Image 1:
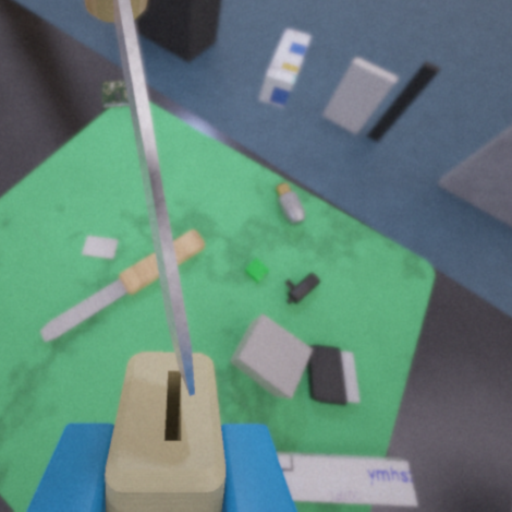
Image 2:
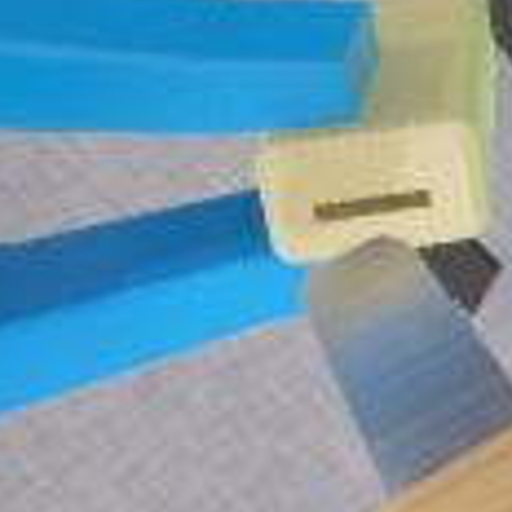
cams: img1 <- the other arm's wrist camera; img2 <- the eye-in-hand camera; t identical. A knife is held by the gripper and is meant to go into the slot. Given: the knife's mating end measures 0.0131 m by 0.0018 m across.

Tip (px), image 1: (186, 380)
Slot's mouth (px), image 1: (173, 401)
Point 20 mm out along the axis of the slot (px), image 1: (178, 306)
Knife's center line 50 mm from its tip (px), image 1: (135, 94)
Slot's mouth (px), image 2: (373, 206)
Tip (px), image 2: (346, 254)
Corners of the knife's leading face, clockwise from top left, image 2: (307, 269), (381, 233), (384, 239), (310, 275)
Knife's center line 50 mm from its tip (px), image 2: (439, 412)
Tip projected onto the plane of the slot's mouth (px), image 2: (353, 221)
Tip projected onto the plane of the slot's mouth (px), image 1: (184, 415)
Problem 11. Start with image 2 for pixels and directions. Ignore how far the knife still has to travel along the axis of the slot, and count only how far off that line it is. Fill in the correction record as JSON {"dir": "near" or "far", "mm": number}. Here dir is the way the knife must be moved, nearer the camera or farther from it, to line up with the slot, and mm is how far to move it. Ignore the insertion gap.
{"dir": "near", "mm": 3}
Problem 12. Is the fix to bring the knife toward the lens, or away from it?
Toward the lens, 3 mm.
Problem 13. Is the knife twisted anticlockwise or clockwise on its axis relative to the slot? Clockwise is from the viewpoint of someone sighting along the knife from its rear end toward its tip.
Anticlockwise
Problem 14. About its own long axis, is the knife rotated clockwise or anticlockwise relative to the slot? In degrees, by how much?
Anticlockwise, 13°
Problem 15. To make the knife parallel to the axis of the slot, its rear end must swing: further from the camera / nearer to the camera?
Further
